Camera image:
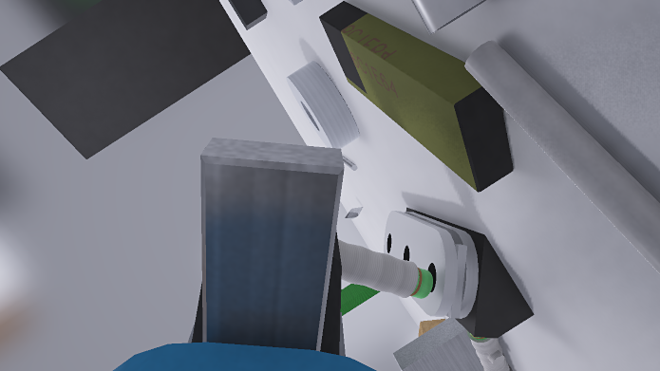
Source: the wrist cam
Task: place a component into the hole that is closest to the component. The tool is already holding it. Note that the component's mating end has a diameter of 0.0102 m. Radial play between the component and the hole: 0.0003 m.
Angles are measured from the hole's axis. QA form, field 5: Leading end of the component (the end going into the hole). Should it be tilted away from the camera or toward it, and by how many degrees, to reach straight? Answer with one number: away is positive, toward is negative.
-17.1°
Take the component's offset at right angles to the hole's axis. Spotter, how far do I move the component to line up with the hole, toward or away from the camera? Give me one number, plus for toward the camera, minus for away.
-5.6 mm
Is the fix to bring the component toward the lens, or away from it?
Away from the lens, 5.6 mm.
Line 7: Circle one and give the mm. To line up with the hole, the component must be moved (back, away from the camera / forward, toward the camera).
Back, away from the camera, 5.6 mm
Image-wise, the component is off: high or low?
Low
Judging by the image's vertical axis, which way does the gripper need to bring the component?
Up
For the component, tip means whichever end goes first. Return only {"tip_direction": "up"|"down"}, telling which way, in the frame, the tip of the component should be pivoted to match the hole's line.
{"tip_direction": "up"}
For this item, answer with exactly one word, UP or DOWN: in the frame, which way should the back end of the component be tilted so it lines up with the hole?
DOWN
